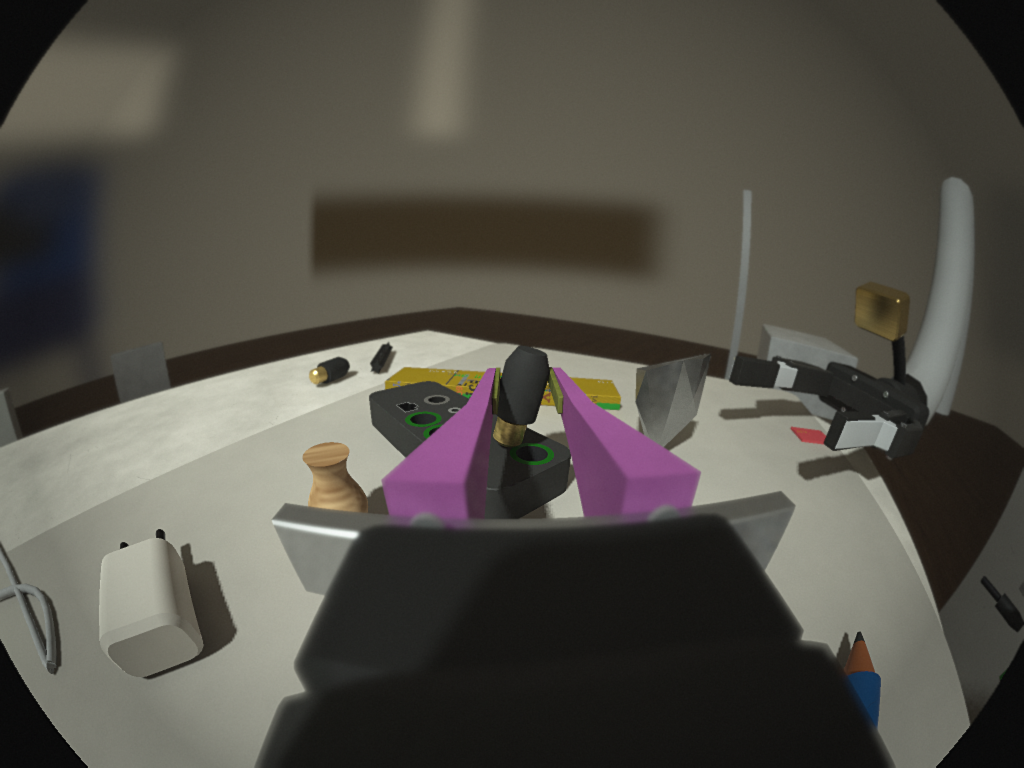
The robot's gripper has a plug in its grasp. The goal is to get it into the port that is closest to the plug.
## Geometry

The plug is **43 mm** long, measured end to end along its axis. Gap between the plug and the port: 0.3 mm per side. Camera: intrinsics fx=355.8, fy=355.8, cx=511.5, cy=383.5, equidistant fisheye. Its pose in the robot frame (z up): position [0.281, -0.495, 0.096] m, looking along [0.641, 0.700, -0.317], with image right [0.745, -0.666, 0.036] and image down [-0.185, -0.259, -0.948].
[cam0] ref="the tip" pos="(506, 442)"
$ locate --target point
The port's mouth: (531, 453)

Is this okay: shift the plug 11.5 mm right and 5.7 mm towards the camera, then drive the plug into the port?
Not yet. Swing the plug's top 12.5 degrees left, pivoting on its tip. Then make that move, and guide it straight in.

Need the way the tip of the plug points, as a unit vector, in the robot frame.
[-0.17, 0.14, -0.98]

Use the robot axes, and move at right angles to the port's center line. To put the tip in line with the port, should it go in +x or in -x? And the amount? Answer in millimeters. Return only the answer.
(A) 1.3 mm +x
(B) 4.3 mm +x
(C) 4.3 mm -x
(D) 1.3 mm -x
B

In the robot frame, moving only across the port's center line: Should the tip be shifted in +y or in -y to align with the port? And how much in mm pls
-y, 12.1 mm

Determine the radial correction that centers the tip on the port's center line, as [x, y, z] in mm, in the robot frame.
[4.3, -12.1, 0.0]

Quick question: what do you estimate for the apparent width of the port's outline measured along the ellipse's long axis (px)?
32 px

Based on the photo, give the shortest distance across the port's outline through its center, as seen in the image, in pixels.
16 px

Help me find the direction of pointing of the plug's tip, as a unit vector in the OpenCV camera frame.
[-0.25, 0.92, 0.30]

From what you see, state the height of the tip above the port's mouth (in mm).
2.0 mm

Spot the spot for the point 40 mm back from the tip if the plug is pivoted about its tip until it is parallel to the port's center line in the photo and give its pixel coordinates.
(509, 354)

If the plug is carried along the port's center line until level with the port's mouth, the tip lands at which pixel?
(506, 446)

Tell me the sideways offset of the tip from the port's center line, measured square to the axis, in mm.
12.8 mm
